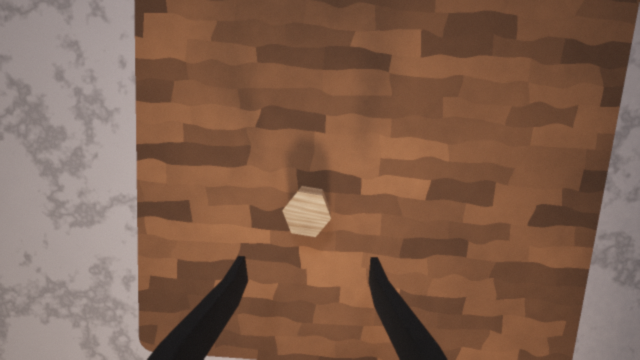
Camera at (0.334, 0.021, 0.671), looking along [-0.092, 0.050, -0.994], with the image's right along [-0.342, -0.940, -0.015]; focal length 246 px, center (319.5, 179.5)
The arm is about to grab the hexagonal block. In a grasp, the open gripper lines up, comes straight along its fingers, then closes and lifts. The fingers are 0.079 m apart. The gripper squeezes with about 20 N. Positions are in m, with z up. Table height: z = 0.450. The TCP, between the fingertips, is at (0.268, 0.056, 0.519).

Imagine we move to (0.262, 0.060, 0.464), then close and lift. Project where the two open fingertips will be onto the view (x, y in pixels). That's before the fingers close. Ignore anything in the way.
(264, 247) and (354, 247)

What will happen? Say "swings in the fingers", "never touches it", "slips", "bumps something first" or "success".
never touches it

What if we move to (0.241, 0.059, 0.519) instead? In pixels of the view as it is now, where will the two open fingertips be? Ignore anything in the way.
(257, 307) and (378, 309)

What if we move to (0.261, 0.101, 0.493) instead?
(205, 279) and (308, 280)

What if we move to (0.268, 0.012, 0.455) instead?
(313, 220) and (402, 220)
